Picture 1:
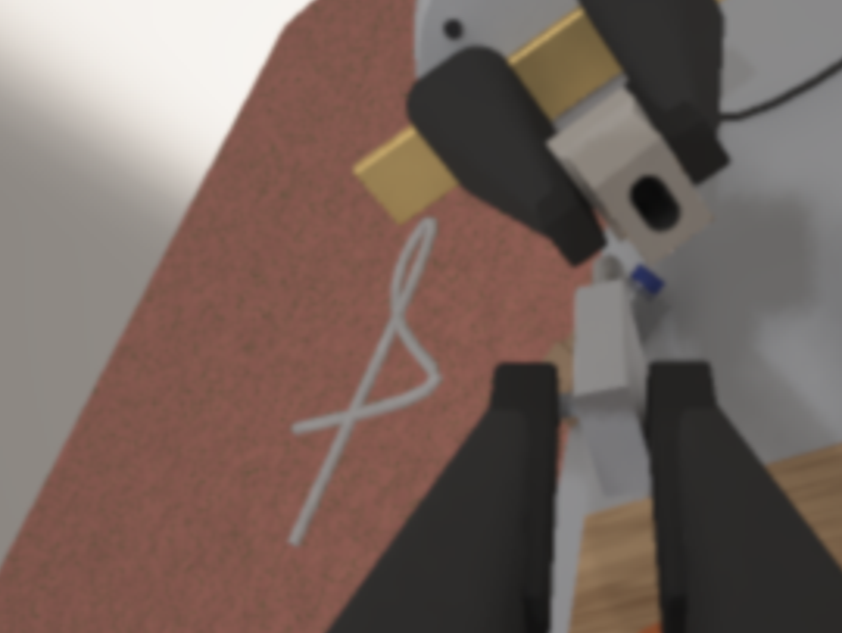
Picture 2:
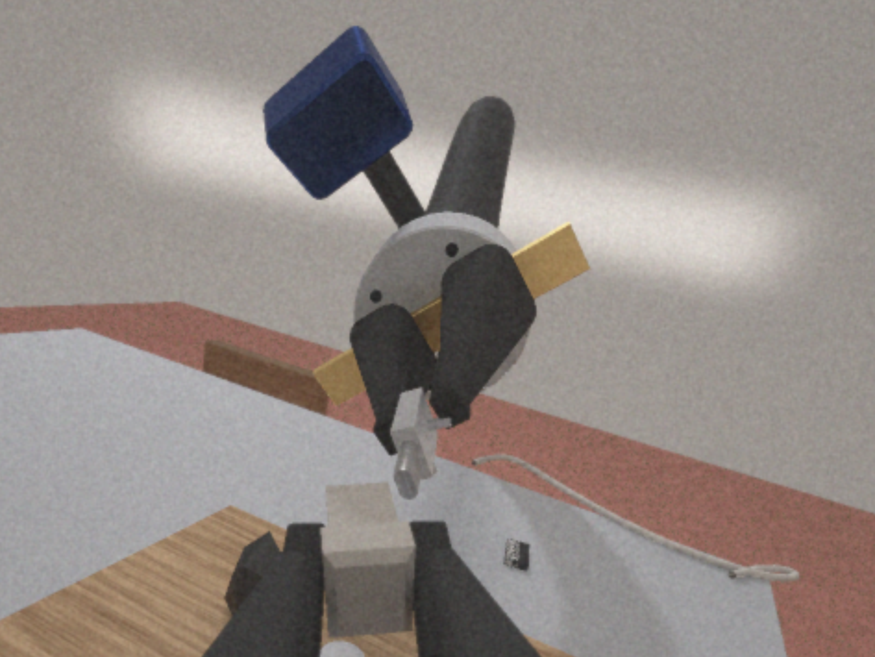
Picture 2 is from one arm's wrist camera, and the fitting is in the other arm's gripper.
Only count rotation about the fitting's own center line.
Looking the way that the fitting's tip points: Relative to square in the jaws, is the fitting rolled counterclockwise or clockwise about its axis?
counterclockwise
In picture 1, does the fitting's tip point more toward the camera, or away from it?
away
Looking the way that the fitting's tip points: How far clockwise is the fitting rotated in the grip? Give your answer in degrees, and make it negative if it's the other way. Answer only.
-13
